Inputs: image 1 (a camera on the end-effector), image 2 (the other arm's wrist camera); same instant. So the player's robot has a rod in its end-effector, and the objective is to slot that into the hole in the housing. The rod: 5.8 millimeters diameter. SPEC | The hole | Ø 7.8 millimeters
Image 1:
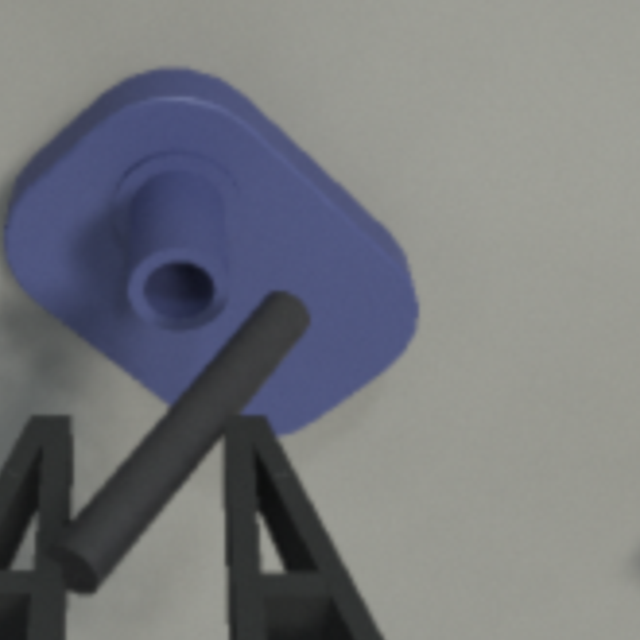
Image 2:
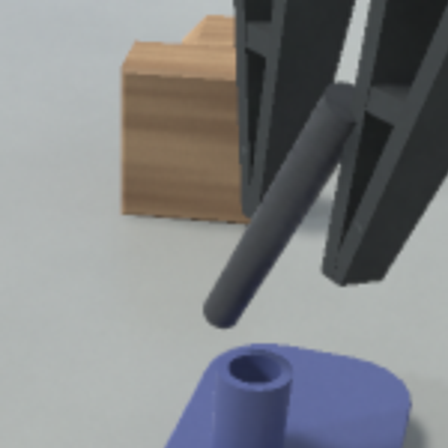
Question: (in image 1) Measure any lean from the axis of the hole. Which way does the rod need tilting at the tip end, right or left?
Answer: Left
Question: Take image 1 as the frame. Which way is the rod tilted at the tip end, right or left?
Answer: Right
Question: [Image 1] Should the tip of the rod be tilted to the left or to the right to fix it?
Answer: The tip should be tilted to the left.
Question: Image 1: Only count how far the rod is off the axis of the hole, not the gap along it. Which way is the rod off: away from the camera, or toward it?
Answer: away
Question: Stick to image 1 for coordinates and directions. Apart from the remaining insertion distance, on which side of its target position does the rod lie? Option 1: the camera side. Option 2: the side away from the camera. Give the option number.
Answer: 2
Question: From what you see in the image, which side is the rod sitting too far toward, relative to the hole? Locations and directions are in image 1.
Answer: The right
